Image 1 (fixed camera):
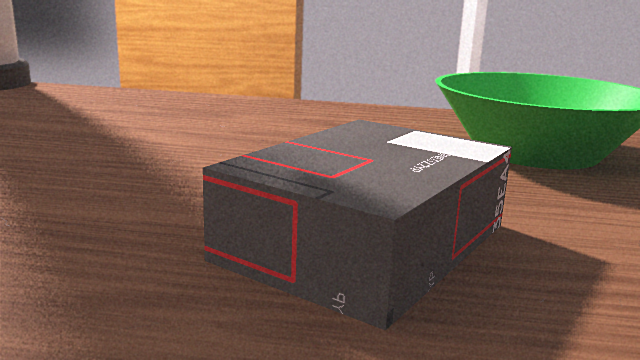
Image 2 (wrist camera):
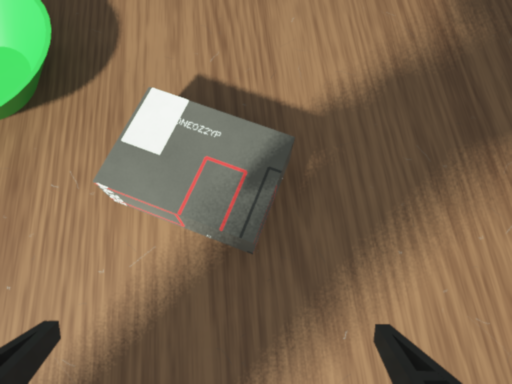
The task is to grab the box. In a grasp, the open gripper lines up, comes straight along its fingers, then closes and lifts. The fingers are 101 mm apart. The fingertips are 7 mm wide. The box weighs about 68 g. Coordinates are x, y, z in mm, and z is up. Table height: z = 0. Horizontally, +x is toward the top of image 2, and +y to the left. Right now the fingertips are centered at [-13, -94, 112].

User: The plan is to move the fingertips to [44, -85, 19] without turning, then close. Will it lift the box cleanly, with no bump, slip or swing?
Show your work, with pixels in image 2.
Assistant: Open fingertips: [137, 228] and [299, 230]
Their height above the table: 19 mm
Way in: clear.
The fingers overlap it by 20 mm from their tips.
They meet a corner or a slope.
That's too steep for friction to hold.
Answer: No

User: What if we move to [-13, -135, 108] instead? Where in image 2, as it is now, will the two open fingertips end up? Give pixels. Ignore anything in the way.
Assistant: [189, 329] and [489, 332]

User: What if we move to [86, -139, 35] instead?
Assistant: [225, 157] and [386, 160]

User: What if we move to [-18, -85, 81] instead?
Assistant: [73, 340] and [326, 342]
